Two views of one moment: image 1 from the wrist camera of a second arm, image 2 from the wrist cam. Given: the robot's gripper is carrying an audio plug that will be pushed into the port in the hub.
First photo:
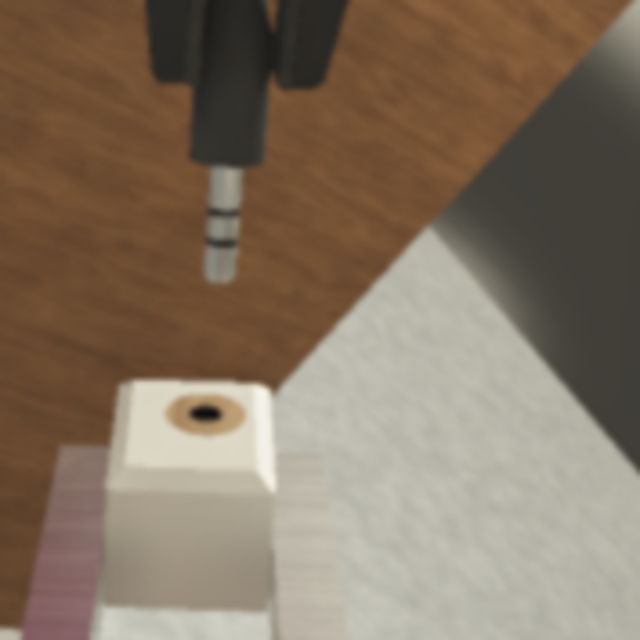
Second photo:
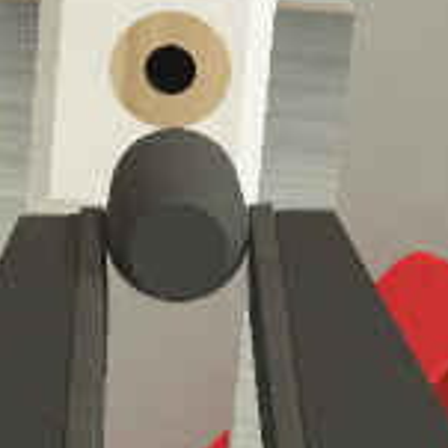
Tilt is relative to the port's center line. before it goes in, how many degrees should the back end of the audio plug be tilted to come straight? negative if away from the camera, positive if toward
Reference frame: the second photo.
-9°
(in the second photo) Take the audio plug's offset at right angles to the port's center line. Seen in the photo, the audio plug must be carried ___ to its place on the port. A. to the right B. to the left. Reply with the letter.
B
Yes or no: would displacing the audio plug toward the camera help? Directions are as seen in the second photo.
Yes
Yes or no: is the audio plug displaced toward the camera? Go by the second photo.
No
